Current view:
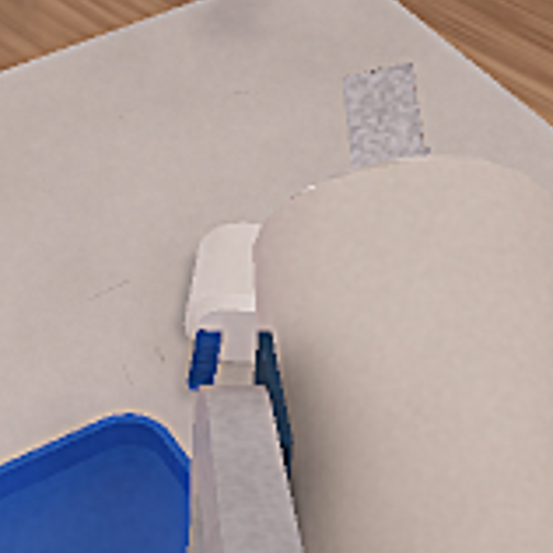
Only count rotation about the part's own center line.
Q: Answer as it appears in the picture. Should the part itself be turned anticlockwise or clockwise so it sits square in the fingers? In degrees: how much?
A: 19° clockwise
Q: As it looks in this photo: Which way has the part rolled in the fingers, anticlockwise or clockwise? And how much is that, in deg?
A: 19° anticlockwise
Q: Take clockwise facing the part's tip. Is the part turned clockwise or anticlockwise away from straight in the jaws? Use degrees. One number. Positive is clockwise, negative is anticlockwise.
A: 19
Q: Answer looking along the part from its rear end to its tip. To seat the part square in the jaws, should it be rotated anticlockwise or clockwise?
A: Clockwise
